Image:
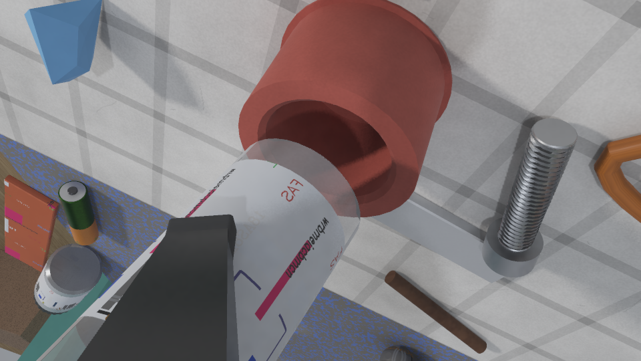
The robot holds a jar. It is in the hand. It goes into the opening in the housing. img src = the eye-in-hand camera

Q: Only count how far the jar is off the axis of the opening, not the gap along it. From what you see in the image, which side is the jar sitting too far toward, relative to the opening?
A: The left
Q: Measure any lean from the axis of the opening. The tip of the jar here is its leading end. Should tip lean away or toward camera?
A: toward
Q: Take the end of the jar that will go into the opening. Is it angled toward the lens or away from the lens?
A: Away from the lens
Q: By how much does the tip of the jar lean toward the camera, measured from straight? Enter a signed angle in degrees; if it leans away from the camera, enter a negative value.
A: -4°
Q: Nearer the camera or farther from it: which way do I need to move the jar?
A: Nearer the camera.
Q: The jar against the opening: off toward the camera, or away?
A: away
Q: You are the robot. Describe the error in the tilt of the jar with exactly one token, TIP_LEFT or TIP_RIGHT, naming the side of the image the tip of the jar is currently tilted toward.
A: TIP_RIGHT
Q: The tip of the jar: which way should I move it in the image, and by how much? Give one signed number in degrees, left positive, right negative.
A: 10°
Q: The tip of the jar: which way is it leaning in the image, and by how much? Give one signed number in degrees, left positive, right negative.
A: -10°
